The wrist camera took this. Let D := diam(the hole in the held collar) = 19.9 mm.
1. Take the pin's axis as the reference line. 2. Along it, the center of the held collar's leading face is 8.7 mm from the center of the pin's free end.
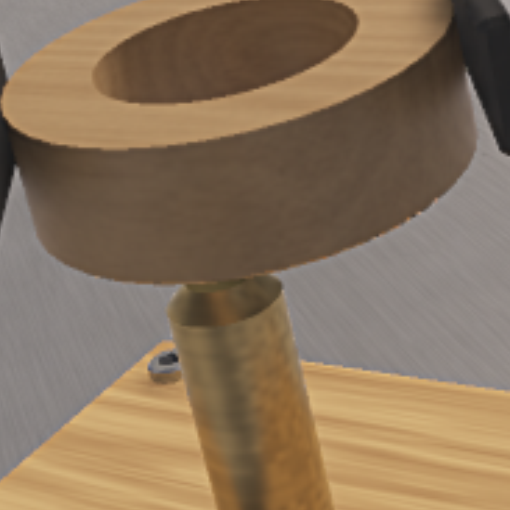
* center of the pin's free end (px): (218, 275)
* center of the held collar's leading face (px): (254, 173)
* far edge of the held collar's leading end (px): (232, 95)
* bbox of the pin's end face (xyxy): [184, 259, 252, 292]
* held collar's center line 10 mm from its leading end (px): (224, 50)
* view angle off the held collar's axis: 66°
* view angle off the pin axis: 65°
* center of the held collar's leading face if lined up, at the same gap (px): (193, 173)
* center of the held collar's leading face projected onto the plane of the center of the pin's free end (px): (278, 276)

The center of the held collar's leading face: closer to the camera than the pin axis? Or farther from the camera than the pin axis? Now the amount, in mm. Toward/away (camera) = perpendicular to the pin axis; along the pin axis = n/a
2.7 mm closer

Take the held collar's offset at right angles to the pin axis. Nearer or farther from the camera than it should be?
nearer

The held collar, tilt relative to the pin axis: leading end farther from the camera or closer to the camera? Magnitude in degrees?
1° farther

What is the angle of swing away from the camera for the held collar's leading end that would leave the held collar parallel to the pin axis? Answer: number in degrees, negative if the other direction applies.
-1
